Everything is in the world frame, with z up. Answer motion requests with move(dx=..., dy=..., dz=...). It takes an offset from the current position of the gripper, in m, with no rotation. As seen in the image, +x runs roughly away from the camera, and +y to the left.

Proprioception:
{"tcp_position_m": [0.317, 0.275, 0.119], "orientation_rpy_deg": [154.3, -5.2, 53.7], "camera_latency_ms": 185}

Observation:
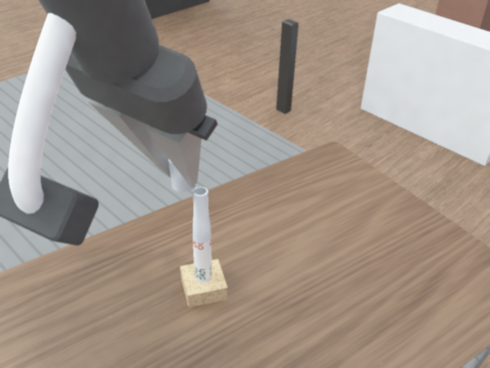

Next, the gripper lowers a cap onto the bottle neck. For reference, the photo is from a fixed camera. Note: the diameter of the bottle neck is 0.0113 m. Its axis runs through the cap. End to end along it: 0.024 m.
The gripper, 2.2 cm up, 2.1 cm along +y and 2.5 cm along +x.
move(dx=0.025, dy=0.021, dz=0.022)
